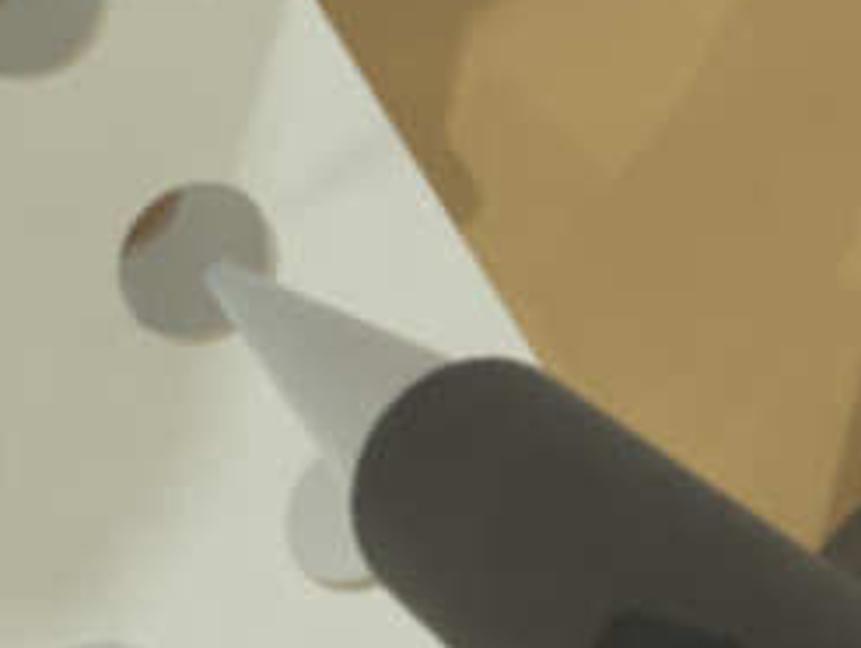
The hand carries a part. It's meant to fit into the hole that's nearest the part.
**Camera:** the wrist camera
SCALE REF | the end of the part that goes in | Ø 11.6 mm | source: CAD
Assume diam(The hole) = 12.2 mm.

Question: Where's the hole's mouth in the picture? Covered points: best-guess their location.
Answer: [199, 263]
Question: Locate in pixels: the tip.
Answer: [221, 277]
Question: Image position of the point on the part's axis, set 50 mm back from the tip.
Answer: [458, 472]
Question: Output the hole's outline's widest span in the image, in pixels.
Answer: 171 px
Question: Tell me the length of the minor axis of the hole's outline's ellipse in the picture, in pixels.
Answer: 152 px
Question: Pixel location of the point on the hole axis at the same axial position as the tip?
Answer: [220, 281]
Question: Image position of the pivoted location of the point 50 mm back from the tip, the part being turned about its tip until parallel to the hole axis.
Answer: [460, 472]
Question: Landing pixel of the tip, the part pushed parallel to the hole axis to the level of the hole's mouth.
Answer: [199, 259]
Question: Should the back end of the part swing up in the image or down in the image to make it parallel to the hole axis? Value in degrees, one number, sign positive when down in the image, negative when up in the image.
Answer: 0
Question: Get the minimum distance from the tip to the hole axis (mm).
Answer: 0.3 mm
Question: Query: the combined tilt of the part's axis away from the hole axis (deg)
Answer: 0 degrees
